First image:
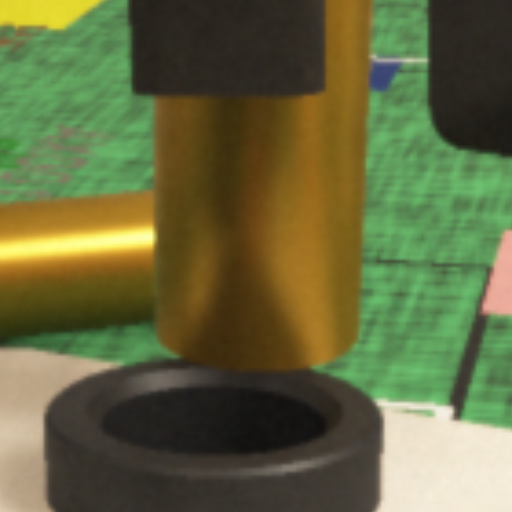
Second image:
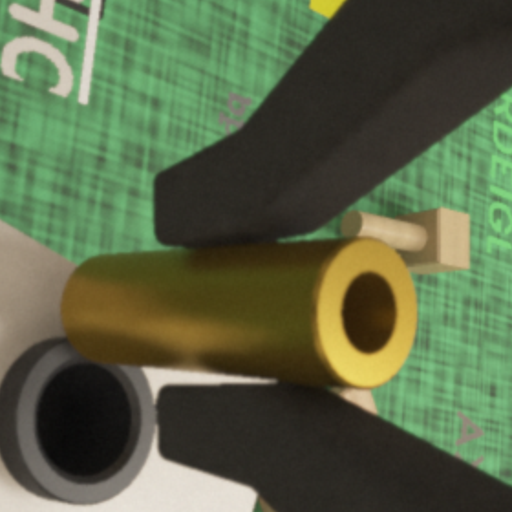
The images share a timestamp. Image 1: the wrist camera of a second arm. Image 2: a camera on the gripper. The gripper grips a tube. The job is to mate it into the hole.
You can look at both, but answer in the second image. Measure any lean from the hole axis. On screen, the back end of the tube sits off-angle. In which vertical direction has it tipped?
Down
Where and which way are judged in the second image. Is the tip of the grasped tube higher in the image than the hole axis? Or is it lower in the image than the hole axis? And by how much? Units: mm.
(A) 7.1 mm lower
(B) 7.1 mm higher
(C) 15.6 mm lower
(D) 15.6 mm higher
D
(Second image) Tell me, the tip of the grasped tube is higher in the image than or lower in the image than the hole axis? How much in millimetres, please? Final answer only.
15.6 mm higher
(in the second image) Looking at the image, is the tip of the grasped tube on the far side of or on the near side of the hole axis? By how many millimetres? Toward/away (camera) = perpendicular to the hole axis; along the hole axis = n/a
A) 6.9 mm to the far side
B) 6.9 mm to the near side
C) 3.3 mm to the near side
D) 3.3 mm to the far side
D
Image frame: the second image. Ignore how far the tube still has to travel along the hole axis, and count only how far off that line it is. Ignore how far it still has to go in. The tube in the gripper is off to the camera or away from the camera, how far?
Away from the camera, 3.3 mm.
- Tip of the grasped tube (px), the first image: (256, 330)
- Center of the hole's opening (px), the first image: (214, 409)
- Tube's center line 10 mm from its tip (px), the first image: (259, 206)
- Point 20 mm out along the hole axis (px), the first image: (217, 127)
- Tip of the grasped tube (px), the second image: (107, 308)
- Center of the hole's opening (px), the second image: (89, 419)
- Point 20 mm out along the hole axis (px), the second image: (178, 423)
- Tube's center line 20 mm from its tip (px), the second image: (197, 310)
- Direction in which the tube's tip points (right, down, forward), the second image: [-0.55, -0.01, 0.84]
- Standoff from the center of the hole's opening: 0.8 mm
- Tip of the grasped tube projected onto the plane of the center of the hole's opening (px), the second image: (104, 309)
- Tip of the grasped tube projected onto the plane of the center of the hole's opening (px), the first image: (256, 340)
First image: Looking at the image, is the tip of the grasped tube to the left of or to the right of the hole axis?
Right
